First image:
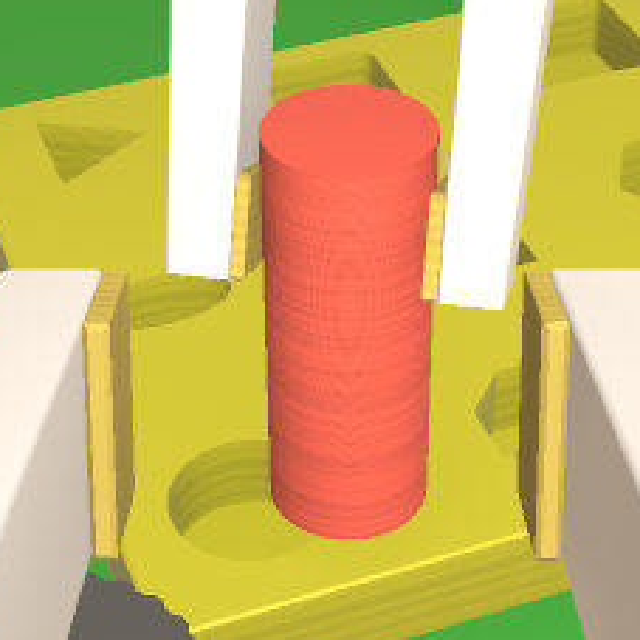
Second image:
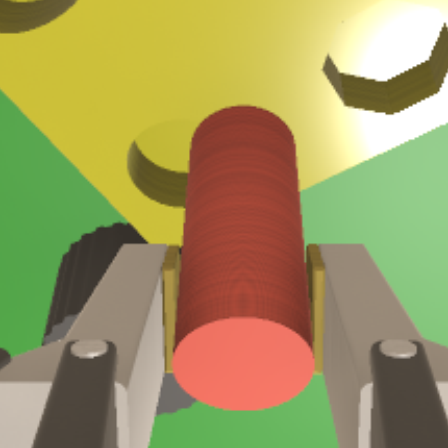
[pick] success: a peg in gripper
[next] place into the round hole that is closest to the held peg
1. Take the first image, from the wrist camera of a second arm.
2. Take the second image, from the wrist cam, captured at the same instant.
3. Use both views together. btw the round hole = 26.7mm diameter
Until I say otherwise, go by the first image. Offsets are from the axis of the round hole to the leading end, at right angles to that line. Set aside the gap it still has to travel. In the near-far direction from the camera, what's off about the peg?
It's too far from the camera.
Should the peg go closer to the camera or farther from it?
Closer
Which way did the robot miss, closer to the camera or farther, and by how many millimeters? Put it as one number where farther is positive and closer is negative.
+2 mm
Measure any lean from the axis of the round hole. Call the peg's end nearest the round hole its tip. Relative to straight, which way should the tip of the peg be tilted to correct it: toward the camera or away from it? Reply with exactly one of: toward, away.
away
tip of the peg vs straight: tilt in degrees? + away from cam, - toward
-2°
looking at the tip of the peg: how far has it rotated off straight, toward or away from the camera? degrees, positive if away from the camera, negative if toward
-2°
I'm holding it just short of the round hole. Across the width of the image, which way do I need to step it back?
To the left.
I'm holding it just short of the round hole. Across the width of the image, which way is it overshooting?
To the right.
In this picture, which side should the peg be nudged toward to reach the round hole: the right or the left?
It should be nudged toward the left.
